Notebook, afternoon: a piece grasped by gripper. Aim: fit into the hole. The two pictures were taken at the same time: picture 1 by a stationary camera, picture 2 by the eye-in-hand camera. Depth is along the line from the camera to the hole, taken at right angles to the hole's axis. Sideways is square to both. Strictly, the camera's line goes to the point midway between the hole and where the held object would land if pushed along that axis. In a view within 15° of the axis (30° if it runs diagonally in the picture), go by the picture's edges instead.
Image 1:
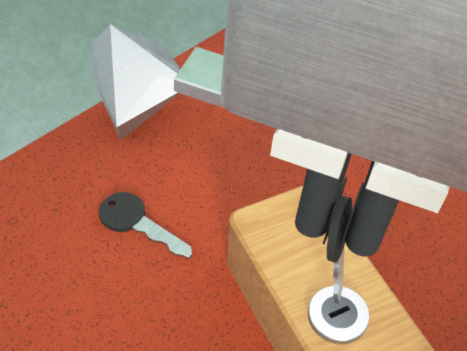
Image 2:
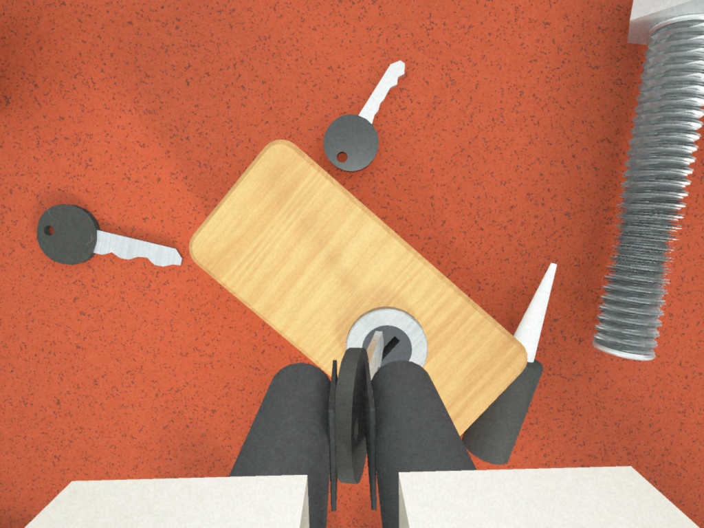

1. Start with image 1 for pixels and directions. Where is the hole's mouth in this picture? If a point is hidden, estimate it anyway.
(339, 311)
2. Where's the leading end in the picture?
(337, 300)
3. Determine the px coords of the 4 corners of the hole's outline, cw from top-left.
(328, 314), (347, 305), (350, 309), (330, 318)
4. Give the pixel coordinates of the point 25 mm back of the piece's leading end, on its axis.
(338, 263)
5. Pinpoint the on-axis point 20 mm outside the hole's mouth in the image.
(347, 286)
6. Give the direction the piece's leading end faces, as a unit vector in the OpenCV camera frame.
[0.09, 0.70, 0.71]
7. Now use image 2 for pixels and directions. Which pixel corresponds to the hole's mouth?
(386, 349)
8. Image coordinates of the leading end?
(380, 343)
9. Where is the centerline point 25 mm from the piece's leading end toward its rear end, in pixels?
(368, 374)
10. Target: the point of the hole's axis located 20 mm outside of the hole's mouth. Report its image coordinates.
(391, 375)
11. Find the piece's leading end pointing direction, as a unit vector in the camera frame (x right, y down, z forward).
[0.17, -0.10, 0.98]
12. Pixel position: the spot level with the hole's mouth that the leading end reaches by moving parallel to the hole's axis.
(379, 340)
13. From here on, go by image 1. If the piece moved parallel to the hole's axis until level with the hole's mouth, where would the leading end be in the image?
(336, 304)
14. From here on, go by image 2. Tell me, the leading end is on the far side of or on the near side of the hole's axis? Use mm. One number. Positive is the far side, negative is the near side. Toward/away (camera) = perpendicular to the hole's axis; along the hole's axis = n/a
-3.1
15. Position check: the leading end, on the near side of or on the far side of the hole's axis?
near side
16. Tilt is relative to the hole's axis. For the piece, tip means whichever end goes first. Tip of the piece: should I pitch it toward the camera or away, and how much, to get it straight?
Toward, 3°
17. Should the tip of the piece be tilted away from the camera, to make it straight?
No
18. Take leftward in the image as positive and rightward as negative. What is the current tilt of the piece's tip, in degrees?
-8°
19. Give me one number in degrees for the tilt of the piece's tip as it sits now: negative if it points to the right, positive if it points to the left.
-8°
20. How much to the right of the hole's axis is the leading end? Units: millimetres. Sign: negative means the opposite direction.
-1.6
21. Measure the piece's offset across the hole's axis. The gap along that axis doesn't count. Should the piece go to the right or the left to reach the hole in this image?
The right
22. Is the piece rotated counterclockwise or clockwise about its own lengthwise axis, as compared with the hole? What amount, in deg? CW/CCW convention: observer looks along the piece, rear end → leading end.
counterclockwise, 42 degrees
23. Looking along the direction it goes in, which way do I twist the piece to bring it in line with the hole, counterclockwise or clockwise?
Twist it 42° clockwise.
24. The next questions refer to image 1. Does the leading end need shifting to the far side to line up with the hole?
no
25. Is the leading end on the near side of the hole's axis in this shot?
no
